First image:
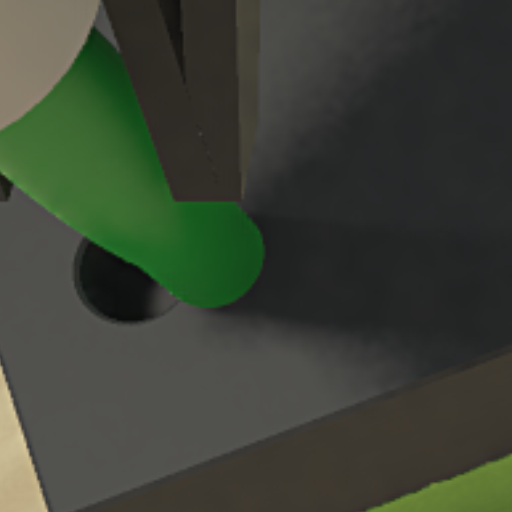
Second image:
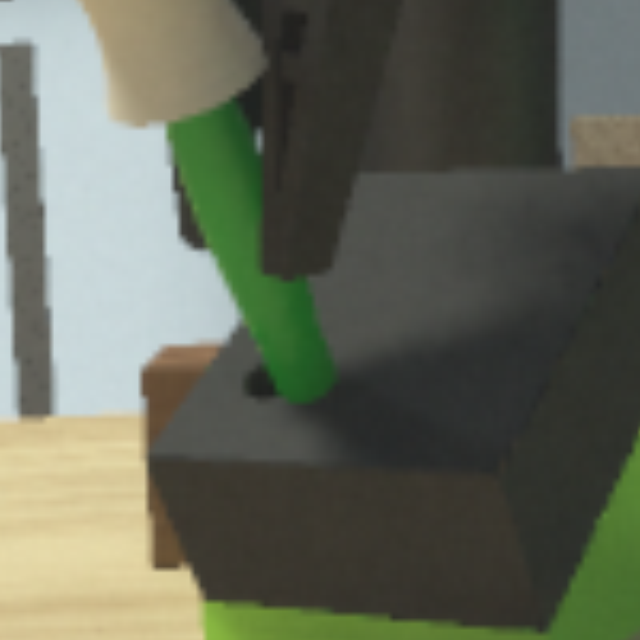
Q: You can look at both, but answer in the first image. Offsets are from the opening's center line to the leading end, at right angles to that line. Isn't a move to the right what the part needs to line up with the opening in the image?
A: No
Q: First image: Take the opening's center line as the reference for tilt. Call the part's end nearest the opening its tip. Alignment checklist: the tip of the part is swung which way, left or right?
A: right
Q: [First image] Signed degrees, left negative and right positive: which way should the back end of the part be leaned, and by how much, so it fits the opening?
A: +3°
